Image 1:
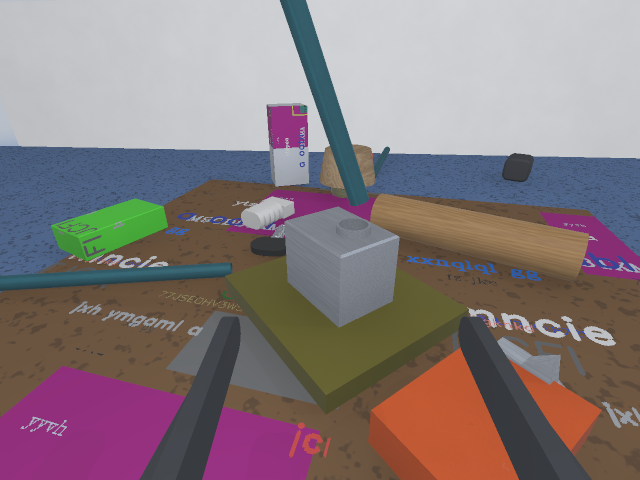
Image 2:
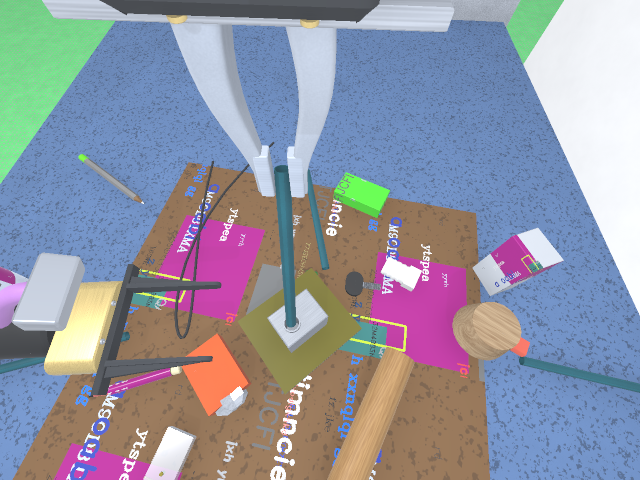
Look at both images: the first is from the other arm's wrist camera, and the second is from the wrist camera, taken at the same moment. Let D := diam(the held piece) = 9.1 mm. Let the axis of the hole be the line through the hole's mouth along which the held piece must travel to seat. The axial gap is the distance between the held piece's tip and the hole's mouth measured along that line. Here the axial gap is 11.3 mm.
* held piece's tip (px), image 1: [359, 201]
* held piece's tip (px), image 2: [291, 322]
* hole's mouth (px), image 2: [291, 322]
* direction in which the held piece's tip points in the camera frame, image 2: [-0.04, 0.74, 0.67]
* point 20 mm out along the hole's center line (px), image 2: [290, 318]
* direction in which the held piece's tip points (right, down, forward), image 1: [0.34, 0.86, 0.39]
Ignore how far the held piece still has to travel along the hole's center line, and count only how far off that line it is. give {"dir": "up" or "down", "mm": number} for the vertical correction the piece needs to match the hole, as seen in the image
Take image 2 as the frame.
{"dir": "up", "mm": 2.3}
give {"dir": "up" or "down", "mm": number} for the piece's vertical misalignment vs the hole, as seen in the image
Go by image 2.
{"dir": "down", "mm": 2.3}
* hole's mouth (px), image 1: [353, 224]
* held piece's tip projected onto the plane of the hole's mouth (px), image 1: [358, 223]
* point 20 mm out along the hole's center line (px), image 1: [355, 183]
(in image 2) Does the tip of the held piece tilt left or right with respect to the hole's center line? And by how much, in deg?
left, 1°
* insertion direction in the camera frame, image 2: [-0.02, 0.47, 0.89]
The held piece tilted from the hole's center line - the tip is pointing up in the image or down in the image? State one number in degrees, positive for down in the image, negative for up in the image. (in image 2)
20
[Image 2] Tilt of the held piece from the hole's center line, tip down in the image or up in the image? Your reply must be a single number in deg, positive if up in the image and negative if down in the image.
-20
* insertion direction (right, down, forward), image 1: [0.00, 0.89, 0.45]
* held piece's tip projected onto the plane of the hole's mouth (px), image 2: [292, 325]
